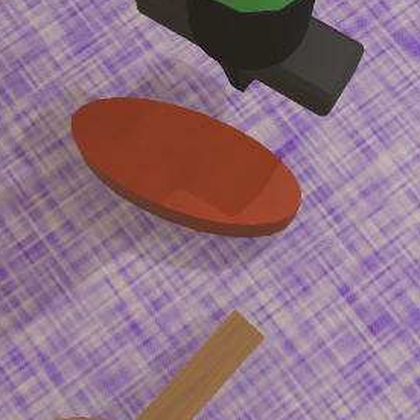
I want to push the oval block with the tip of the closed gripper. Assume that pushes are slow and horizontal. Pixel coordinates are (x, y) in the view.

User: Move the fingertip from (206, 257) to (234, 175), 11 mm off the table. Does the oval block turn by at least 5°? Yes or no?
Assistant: Yes
